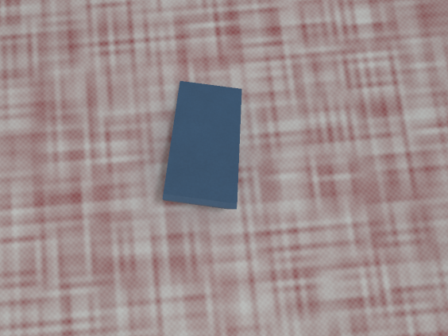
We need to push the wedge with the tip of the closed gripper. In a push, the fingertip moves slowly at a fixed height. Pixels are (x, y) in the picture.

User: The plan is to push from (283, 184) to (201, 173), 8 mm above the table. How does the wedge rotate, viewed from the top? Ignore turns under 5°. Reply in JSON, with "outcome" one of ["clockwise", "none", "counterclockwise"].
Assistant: {"outcome": "clockwise"}
